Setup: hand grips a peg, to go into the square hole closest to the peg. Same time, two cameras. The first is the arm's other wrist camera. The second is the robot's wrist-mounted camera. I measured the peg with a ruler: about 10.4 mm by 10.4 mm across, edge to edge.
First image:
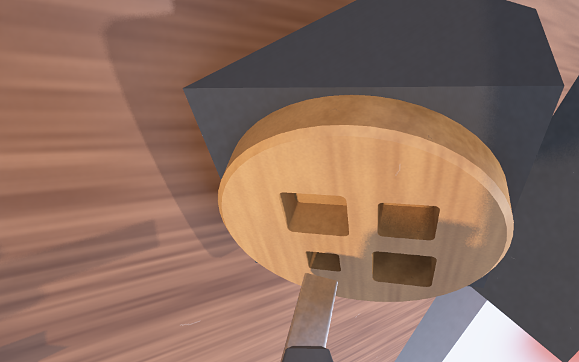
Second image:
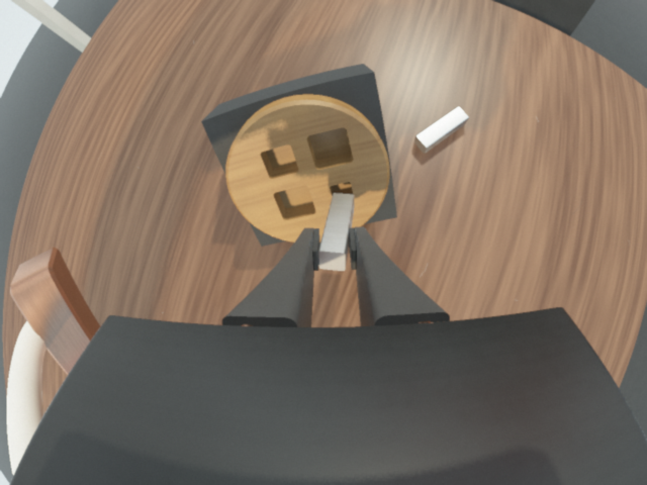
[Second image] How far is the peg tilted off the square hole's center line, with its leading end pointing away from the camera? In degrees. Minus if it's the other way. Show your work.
Leading end at [343, 202]
30 mm back along its center line: [334, 246]
If it were straight, that would be at [349, 244]
The difference has a component of 1.1 px farther from the camera
At about 1.83 px/mm, that's 1.1 / 1.83 = 0.6 mm
Its back end leans asin(0.6 / 30) = 1° that way, so its leading end points closer to the camera
Answer: -1
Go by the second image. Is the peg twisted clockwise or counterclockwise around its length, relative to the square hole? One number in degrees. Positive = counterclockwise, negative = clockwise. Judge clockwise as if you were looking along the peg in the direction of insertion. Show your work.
Across its leading end, its midline runs from [332, 201] to [354, 203]
Matched to the square hole, that would run from [333, 203] to [354, 201]
So it's rolled about 12° clockwise
Answer: -12
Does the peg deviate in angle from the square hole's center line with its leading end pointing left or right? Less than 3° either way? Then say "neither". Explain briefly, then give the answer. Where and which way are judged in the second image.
Leading end at [343, 202]
30 mm back along its center line: [334, 246]
If it were straight, that would be at [349, 244]
The difference has a component of 15.1 px left
At about 2.47 px/mm, that's 15.1 / 2.47 = 6.1 mm
Its back end leans asin(6.1 / 30) = 12° that way, so its leading end points right
Answer: right
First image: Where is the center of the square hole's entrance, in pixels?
[323, 261]
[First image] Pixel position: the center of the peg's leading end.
[319, 287]
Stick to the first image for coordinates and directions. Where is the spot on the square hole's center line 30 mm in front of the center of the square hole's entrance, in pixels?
[306, 355]
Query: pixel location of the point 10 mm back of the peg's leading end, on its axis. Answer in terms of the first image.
[312, 314]
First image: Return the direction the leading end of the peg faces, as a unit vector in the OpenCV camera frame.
[0.24, -0.59, 0.77]
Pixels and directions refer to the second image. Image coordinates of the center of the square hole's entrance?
[341, 192]
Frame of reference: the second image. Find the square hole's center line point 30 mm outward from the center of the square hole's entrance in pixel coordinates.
[347, 230]
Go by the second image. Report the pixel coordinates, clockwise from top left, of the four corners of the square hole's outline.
[329, 186], [350, 181], [354, 199], [333, 203]
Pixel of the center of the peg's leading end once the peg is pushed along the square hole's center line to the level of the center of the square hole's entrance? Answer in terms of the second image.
[341, 192]
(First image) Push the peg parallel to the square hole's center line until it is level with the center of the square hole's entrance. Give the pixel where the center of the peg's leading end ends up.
[323, 261]
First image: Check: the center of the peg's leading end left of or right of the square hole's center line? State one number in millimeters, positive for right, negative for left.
0.1
